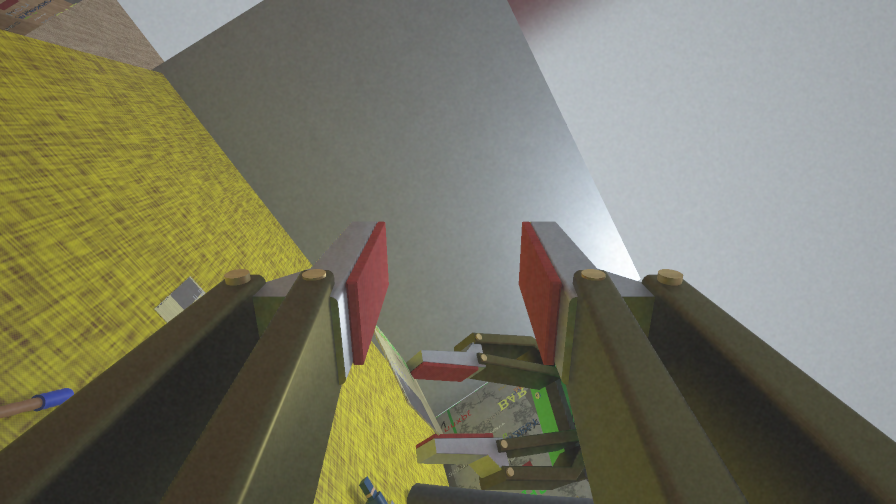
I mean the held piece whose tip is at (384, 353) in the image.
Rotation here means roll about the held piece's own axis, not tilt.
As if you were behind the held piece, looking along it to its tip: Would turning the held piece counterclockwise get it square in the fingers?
yes

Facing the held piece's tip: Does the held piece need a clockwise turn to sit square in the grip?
yes
